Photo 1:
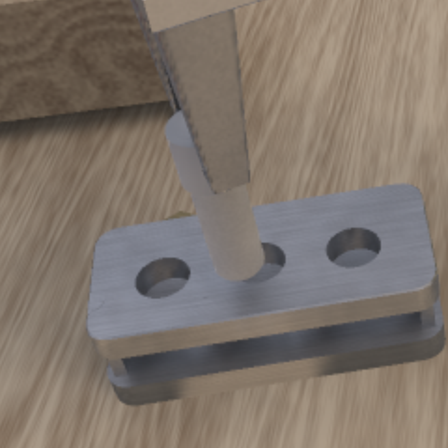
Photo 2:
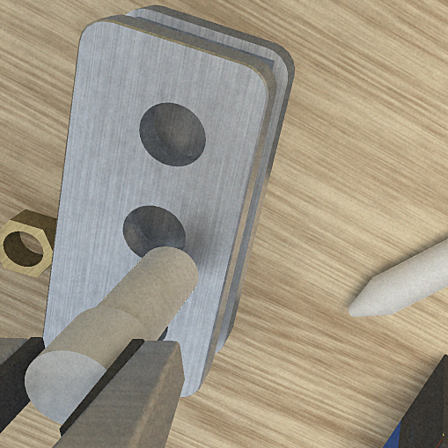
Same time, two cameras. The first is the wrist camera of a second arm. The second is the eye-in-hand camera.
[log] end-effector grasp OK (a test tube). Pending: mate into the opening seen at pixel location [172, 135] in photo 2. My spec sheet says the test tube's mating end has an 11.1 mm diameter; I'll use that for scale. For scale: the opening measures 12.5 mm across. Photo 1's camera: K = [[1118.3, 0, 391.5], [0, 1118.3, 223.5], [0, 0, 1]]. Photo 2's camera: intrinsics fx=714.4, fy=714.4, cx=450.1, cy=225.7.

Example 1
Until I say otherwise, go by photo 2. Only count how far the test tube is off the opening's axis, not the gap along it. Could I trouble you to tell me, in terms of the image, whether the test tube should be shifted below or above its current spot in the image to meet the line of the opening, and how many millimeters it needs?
Above, 25.1 mm
